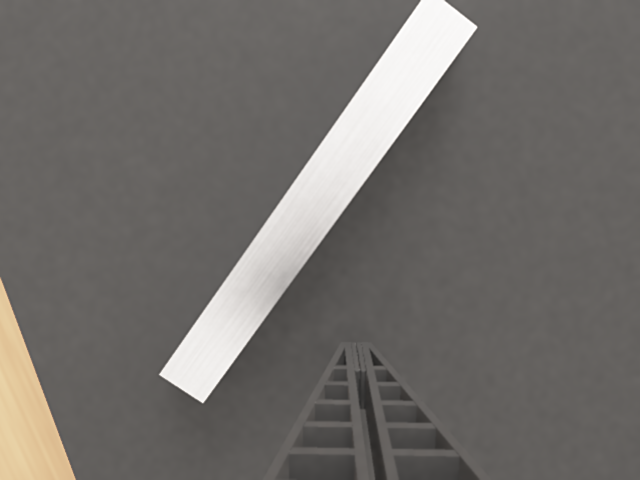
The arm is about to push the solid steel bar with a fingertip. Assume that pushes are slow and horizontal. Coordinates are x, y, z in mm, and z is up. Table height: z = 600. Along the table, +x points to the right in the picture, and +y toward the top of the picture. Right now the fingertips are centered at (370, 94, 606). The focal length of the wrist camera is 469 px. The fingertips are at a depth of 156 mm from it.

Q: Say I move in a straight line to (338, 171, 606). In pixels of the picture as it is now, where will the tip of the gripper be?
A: (253, 122)

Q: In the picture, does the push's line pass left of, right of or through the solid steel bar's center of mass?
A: Left of it

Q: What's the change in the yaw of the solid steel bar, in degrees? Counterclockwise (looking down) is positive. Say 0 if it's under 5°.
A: -36
